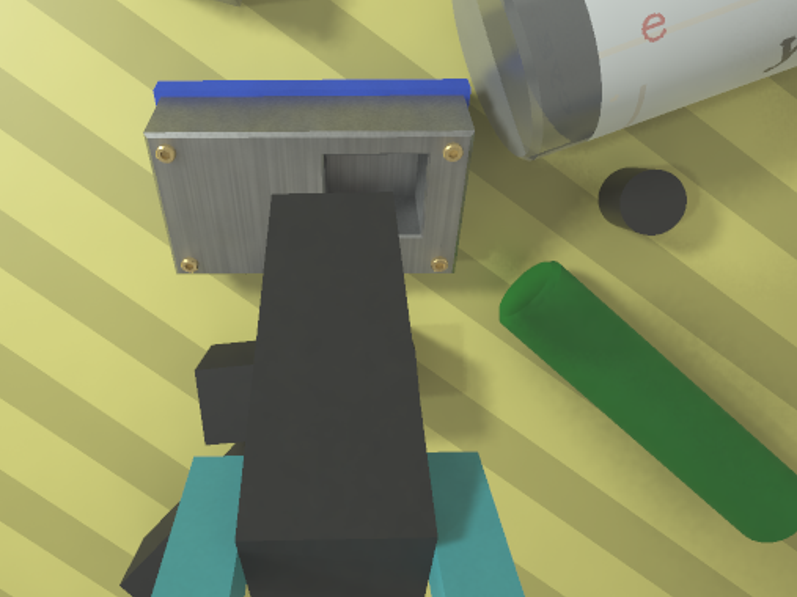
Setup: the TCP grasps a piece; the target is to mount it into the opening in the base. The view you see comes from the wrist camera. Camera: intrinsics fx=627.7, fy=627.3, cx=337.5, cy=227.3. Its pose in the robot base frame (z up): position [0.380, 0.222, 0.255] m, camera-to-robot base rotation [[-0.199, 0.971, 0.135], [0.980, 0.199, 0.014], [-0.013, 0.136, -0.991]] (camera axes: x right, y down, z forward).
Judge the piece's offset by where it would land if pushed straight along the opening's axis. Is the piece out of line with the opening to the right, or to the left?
left
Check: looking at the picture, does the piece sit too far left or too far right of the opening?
Too far left
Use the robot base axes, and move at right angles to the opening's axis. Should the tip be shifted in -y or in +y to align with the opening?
+y
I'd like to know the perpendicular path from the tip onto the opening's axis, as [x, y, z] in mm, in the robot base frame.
[12.2, 13.7, -8.9]
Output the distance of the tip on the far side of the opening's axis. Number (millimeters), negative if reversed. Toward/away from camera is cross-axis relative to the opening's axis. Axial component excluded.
-18
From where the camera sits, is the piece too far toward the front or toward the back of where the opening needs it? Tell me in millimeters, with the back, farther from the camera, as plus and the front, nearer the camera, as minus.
-18 mm
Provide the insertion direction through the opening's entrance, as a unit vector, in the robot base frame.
[-0.50, -0.10, -0.86]
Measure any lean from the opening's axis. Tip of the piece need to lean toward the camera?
No
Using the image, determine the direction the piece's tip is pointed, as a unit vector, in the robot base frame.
[-0.53, -0.13, -0.83]
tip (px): (333, 237)
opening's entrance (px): (374, 198)
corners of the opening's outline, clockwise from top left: (323, 156), (428, 155), (420, 236), (326, 236)
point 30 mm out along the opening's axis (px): (379, 269)
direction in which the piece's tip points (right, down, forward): [-0.01, -0.66, 0.75]
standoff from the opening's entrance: 38 mm
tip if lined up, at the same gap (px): (380, 293)
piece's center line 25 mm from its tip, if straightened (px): (331, 322)
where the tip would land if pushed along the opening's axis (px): (335, 146)
